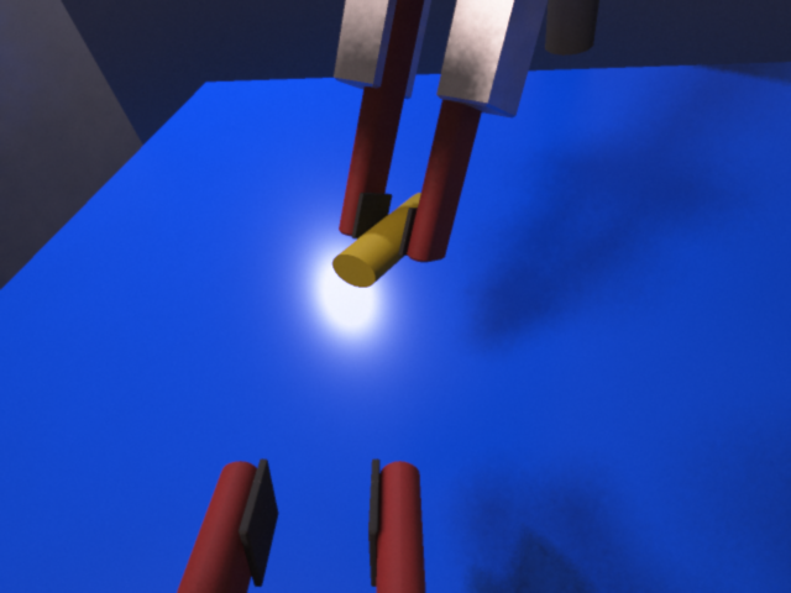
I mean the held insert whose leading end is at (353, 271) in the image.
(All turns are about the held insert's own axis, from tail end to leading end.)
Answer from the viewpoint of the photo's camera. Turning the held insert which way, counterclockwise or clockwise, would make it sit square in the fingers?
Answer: Clockwise

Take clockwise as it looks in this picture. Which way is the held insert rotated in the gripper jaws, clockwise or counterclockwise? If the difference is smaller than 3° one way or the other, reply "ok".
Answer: Counterclockwise

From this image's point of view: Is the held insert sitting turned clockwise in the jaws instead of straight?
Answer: No

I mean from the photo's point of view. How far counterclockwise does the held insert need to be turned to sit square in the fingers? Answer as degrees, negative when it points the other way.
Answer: -15
